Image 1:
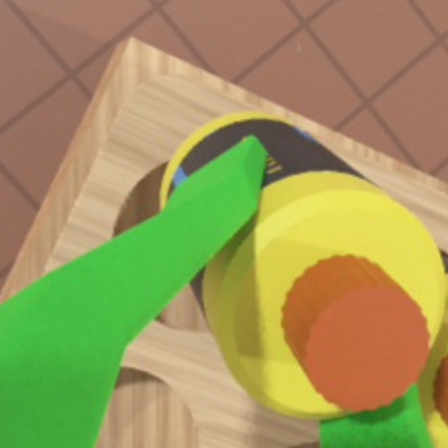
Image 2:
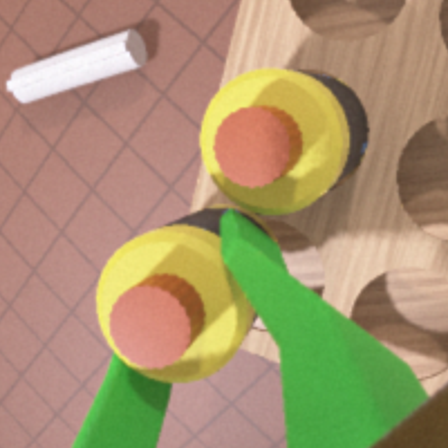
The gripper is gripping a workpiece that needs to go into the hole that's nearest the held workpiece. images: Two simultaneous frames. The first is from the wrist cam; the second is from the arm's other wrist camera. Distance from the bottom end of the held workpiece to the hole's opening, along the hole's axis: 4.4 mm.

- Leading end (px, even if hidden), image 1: (245, 193)
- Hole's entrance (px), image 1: (204, 242)
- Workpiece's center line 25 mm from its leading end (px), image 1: (275, 232)
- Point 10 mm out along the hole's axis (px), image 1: (210, 251)
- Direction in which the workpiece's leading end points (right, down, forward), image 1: [-0.30, -0.18, 0.94]
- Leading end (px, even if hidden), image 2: (226, 259)
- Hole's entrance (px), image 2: (266, 276)
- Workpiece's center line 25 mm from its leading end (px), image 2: (206, 276)
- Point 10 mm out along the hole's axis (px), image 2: (256, 286)
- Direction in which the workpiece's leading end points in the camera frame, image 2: [0.21, -0.06, 0.98]
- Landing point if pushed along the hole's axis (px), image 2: (231, 256)
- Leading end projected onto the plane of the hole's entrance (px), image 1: (241, 190)
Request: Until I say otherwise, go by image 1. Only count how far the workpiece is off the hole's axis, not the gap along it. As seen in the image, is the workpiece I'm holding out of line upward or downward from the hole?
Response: upward
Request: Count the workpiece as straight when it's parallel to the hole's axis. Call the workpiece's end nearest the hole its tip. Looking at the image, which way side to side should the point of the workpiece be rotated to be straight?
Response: Right
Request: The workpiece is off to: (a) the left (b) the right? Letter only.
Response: b
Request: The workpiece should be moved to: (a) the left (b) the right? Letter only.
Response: a
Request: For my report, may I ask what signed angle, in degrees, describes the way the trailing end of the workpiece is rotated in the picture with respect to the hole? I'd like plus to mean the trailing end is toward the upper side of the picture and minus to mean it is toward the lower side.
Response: -9°
